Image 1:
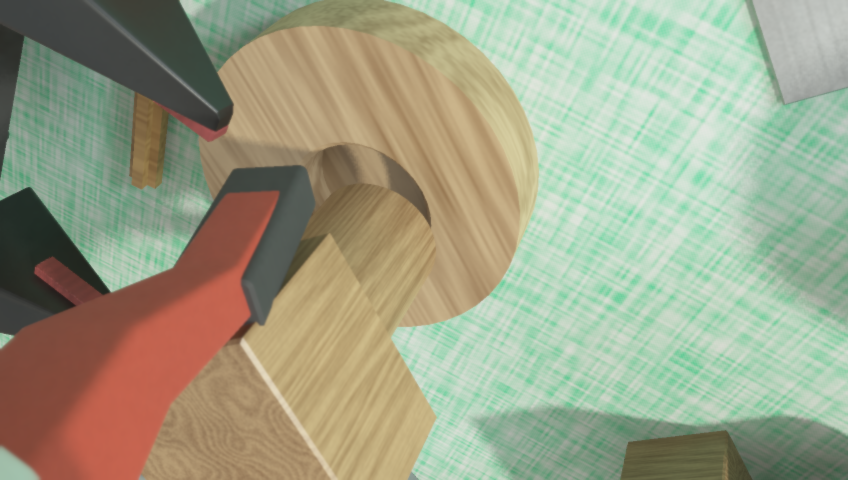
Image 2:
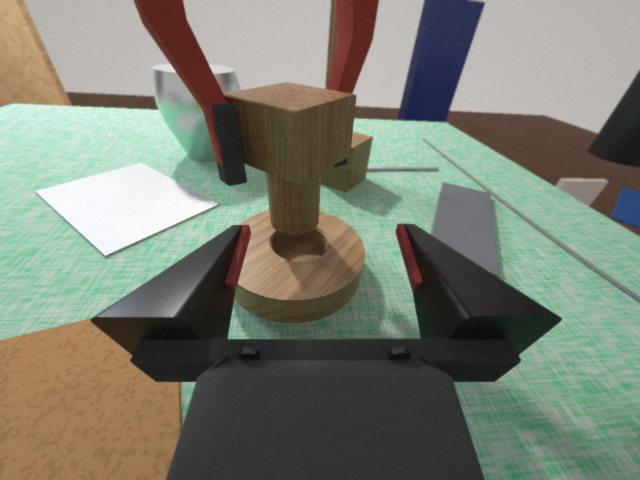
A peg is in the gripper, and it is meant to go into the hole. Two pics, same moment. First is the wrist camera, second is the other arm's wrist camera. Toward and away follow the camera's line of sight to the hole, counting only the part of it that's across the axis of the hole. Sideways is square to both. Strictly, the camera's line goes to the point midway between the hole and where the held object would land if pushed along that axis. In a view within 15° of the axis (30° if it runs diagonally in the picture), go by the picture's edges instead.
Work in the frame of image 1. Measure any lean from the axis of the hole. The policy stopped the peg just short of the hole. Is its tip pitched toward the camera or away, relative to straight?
Its tip is pitched away from the camera.
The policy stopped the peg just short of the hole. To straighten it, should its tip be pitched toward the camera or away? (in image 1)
Its tip should be pitched toward the camera.
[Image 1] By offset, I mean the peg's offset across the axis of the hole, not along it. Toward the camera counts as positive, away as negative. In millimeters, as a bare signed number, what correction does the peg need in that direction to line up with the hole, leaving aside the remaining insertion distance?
-4
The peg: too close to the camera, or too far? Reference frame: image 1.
Too close
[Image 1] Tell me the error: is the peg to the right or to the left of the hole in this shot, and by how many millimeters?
To the right, 6 millimeters
